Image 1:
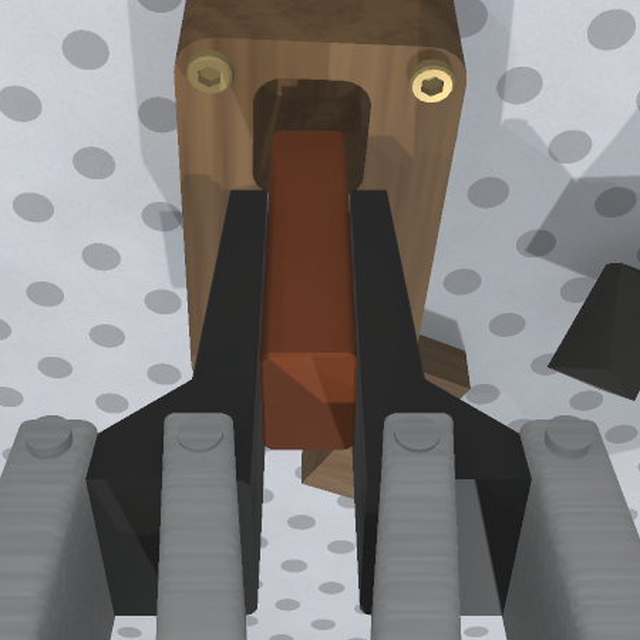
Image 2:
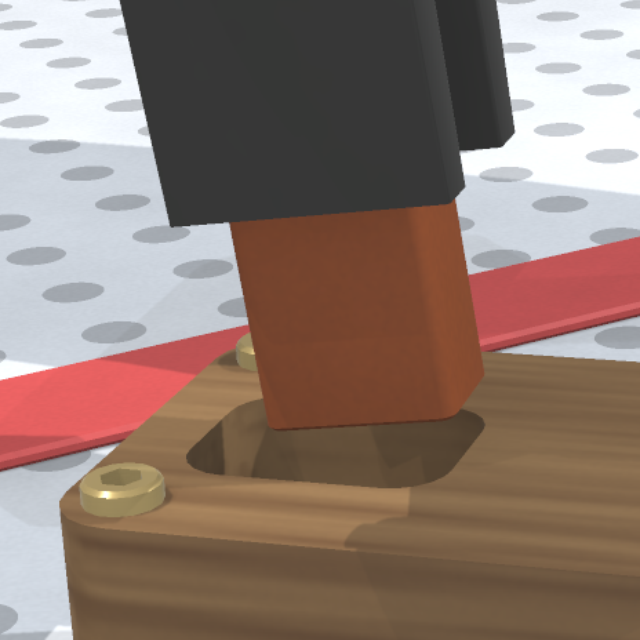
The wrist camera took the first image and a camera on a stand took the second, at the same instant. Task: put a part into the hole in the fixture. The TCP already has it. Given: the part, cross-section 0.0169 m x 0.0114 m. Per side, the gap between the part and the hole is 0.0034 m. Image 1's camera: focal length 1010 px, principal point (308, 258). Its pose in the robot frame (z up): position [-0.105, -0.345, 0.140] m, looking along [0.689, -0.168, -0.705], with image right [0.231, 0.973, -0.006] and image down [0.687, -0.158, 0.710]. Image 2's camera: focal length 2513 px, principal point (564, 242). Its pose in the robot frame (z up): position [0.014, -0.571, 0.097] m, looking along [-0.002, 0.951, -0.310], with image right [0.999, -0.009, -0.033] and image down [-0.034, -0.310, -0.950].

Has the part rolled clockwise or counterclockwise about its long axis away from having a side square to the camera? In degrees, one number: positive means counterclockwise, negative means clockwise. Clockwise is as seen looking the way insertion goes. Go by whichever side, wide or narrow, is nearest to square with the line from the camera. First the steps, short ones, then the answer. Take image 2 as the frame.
Across its tip, its midline runs from (286, 408) to (472, 397)
Square to the camera, that would run from (280, 421) to (475, 385)
So it's rolled about 20° clockwise
Answer: -20
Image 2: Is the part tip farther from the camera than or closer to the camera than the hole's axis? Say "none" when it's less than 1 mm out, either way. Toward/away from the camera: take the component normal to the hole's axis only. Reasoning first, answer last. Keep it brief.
Image 2: tip at (378, 403), hole at (337, 439)
Image 1: tip at (308, 175), hole at (310, 141)
Let g be the gap along the axis, d the offset away from image 2's camera, and s the offset to the right in image 2
s ≈ 3.7 mm
In image 2 it looks 2.9 mm out along the axis: 0.93 g + 0.38 d = 2.9
In image 1 it looks -0.2 mm across the axis (right is positive): 0.95 d + 0.33 s = -0.2
Solving: g = 3.7 mm, d = -1.5 mm
Answer: Closer
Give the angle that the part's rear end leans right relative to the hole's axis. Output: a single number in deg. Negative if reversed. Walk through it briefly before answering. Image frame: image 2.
Tip at (378, 403)
10 mm back along its center line: (358, 292)
If it were straight, that would be at (371, 292)
The difference has a component of 13.2 px left
At about 11.87 px/mm, that's 13.2 / 11.87 = 1.1 mm
Its rear end leans asin(1.1 / 10) = 6° that way, so its tip points right
Answer: -6
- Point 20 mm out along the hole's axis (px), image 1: (309, 227)
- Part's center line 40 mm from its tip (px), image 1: (308, 348)
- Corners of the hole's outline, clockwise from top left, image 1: (253, 76), (373, 81), (361, 198), (252, 194)
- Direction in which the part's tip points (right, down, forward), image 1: [0.00, -0.62, 0.78]
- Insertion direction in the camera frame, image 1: [0.01, -0.71, 0.70]
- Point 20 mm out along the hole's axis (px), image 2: (322, 219)
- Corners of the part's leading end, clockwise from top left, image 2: (307, 385), (489, 373), (454, 422), (264, 433)
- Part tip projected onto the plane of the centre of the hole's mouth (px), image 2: (380, 443)
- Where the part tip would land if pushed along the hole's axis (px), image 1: (308, 160)
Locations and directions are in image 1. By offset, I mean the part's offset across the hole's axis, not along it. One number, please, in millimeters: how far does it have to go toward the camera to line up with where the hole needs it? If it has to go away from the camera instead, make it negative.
+4.0 mm
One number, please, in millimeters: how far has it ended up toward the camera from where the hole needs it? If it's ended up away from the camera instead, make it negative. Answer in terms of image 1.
-4.0 mm
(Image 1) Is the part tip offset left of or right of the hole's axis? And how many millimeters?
Left, 0.2 mm
